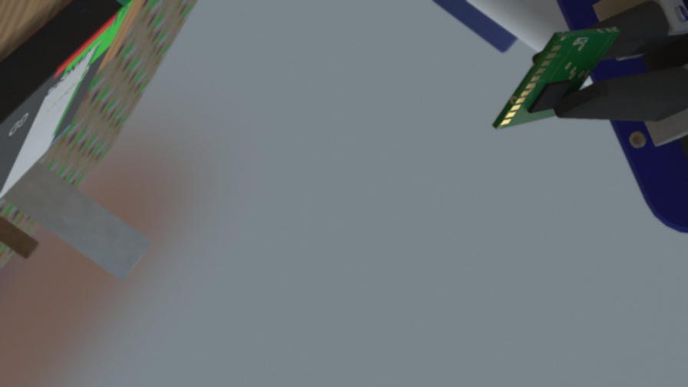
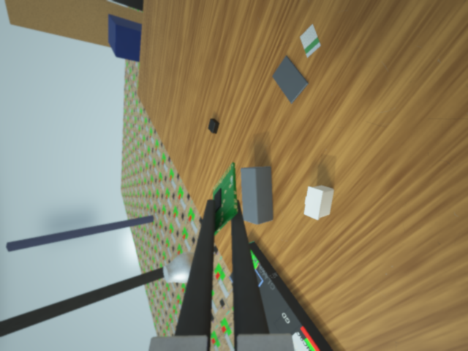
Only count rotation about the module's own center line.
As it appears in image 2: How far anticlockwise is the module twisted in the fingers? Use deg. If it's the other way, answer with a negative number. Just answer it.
-27.8
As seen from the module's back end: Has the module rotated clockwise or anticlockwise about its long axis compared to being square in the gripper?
clockwise
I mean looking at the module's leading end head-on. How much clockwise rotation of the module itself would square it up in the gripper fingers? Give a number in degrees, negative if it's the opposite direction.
27.8
